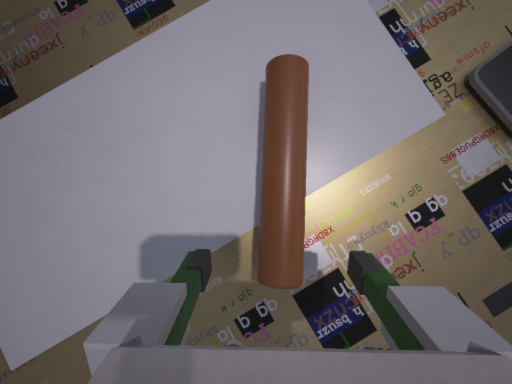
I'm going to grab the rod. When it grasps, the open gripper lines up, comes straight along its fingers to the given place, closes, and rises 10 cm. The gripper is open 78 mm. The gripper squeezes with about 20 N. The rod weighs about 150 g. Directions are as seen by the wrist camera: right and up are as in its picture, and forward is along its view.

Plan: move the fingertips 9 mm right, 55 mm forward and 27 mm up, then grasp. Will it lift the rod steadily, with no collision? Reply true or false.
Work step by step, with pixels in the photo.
Open fingertips: (235, 206) and (330, 207)
Their height above the table: 11 mm
Way in: clear.
The fingers overlap it by 28 mm from their tips.
Width at the pads: 35 mm
Once gripped, the pads press on it head-on.
Weight: about 150 g
Center of mass: (283, 171)
The pads can hold that.
Answer: true

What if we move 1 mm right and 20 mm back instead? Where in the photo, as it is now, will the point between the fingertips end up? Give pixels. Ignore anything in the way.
(284, 274)

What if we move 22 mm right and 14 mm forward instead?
(312, 254)

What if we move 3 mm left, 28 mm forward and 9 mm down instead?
(271, 261)

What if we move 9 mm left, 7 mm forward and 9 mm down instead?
(262, 272)

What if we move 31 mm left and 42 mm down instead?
(225, 334)

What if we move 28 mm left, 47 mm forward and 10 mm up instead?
(237, 230)

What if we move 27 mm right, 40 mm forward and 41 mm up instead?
(309, 190)

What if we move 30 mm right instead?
(330, 261)
